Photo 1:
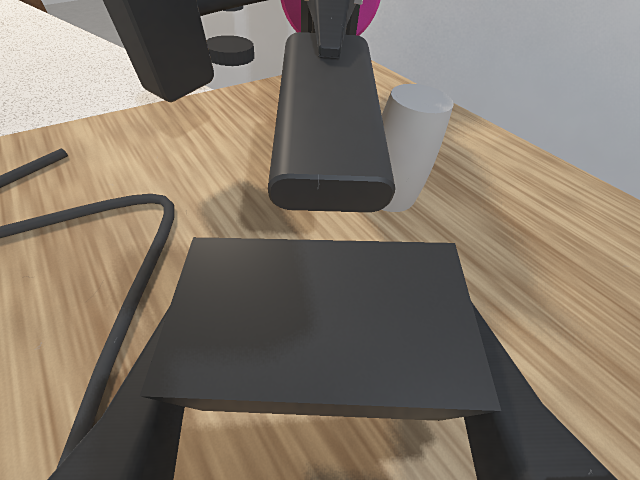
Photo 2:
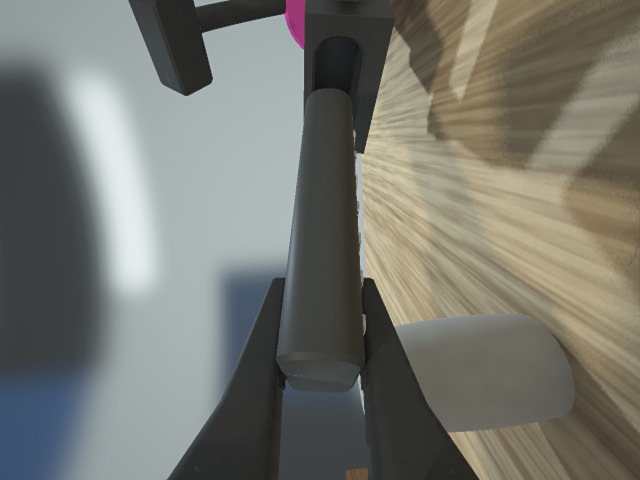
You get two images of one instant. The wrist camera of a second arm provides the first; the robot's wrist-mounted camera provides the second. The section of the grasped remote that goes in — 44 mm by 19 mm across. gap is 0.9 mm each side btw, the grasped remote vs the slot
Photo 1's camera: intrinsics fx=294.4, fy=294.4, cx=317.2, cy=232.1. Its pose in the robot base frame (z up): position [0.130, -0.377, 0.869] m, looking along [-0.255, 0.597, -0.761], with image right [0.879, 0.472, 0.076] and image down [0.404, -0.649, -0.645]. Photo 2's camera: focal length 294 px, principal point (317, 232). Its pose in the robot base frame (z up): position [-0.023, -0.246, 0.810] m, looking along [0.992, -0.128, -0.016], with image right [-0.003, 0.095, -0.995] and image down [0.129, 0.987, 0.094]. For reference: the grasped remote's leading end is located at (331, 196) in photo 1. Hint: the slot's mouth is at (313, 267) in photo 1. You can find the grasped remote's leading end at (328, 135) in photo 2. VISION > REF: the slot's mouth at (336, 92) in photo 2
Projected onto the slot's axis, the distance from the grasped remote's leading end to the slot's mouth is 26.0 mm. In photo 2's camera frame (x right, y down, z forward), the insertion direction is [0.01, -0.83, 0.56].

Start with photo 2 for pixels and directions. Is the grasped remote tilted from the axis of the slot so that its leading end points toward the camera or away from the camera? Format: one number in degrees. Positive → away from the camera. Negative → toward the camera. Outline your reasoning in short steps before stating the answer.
If it were straight, the grasped remote would be seen about 38° from end-on
It's seen about 36° from end-on
Its rear end leans 38 - 36 = 2° toward the camera, so its leading end points away from the camera
Answer: +2

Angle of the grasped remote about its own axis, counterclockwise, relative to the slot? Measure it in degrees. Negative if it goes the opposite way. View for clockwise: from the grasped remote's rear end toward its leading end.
+4

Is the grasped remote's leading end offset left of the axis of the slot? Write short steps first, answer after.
Leading end at (328, 135), slot at (336, 92)
Gap along the axis ≈ 26.0 mm
Pushed straight in, it lands at (327, 101)
Its miss has a component of 8.7 px left
Scale that way ≈ 2.04 px/mm
Offset = 8.7 / 2.04 = 4.3 mm
Answer: yes

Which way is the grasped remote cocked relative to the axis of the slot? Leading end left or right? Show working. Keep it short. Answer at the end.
Leading end at (328, 135)
50 mm back along its center line: (325, 223)
If it were straight, that would be at (330, 226)
The difference has a component of 4.3 px left
At about 2.85 px/mm, that's 4.3 / 2.85 = 1.5 mm
Its rear end leans asin(1.5 / 50) = 2° that way, so its leading end points right
Answer: right

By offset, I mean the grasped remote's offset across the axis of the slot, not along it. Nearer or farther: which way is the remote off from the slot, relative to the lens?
Farther

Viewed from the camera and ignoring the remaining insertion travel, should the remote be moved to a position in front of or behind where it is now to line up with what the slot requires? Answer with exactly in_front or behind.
in_front

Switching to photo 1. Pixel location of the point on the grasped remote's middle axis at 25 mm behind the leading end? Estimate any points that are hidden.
(329, 147)

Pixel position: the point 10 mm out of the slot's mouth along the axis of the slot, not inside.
(314, 240)

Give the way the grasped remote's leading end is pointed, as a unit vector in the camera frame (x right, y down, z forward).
[0.00, 0.84, -0.55]

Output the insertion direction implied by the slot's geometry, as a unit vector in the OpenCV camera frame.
[-0.04, 0.82, -0.57]

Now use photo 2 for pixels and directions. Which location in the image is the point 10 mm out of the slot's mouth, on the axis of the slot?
(336, 104)

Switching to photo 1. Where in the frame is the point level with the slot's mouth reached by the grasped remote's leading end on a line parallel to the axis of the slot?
(330, 262)

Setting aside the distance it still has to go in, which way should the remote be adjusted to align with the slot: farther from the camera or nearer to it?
Farther
